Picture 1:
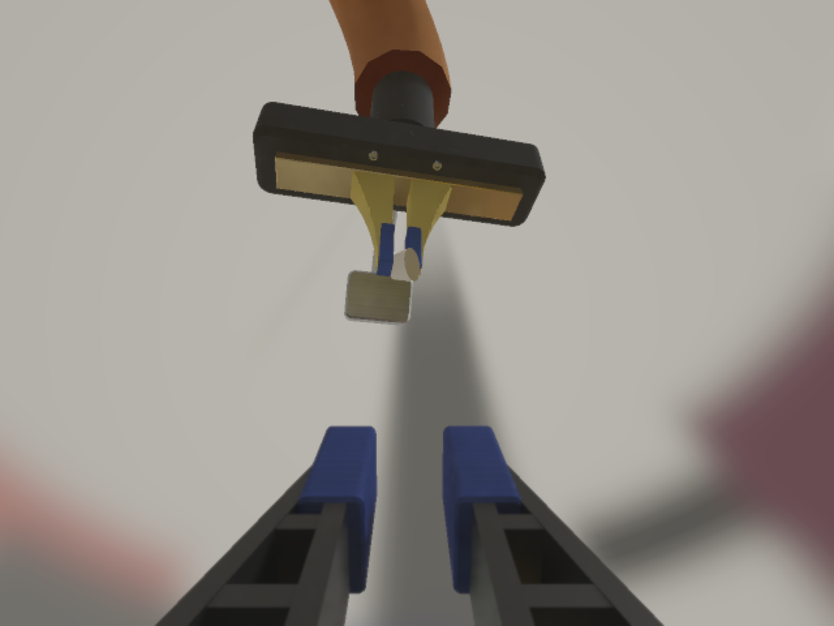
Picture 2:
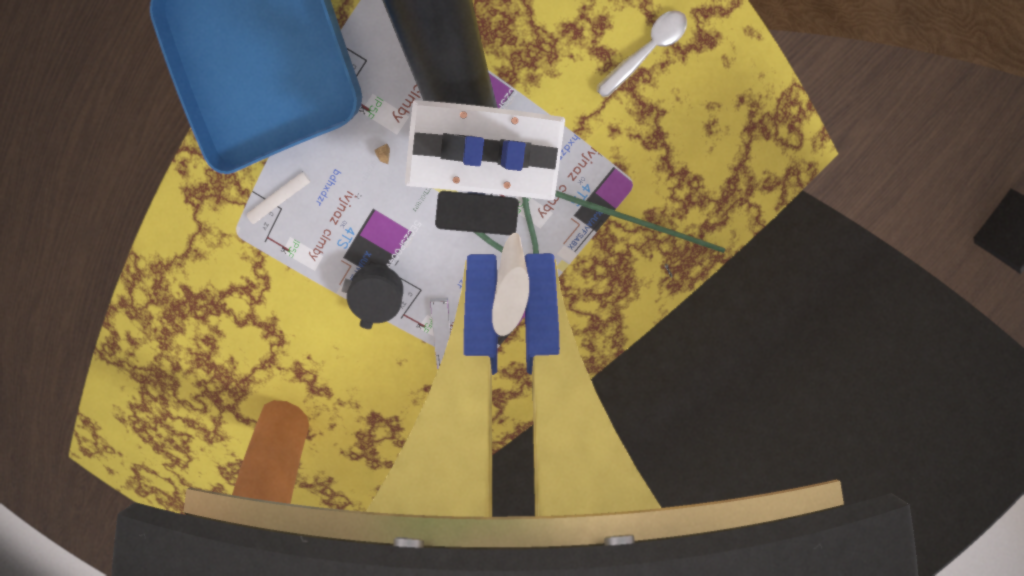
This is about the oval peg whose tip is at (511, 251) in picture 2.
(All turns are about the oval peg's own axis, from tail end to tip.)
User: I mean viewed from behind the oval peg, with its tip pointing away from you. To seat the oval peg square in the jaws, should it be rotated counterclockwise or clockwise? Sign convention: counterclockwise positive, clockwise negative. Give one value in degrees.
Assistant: 17

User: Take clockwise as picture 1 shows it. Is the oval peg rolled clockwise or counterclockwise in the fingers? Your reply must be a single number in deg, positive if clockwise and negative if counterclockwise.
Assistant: -17

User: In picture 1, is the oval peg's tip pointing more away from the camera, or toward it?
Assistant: toward
